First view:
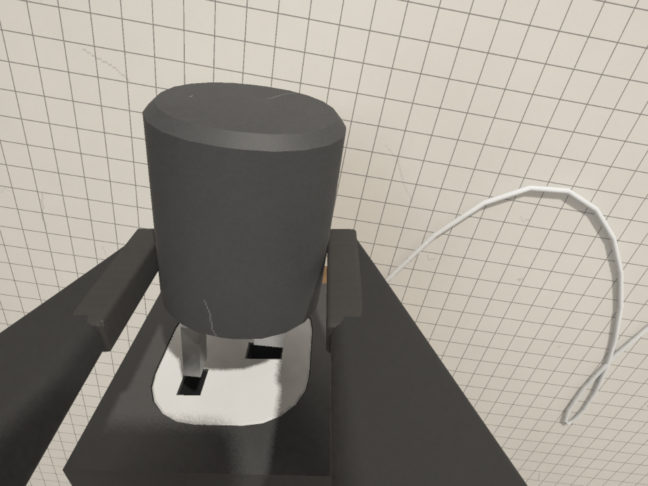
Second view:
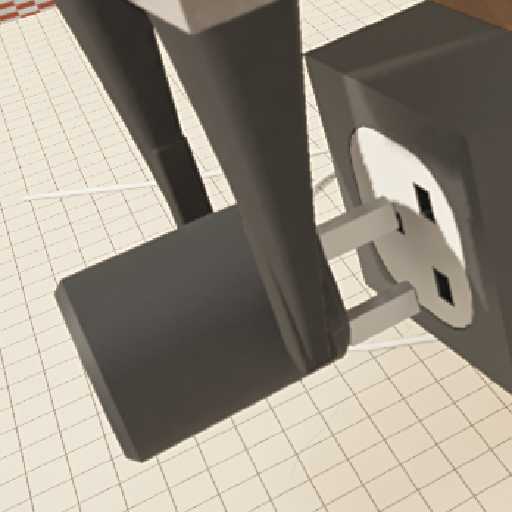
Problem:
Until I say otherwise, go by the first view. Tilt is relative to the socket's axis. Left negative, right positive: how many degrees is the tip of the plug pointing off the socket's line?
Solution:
-7°
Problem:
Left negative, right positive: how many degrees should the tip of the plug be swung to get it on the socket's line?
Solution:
7°
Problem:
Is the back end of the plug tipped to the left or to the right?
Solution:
right
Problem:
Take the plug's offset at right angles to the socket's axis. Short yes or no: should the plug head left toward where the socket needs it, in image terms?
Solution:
Yes
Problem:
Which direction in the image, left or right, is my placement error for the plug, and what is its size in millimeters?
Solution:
Right, 1.5 mm
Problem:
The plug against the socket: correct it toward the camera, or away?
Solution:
away
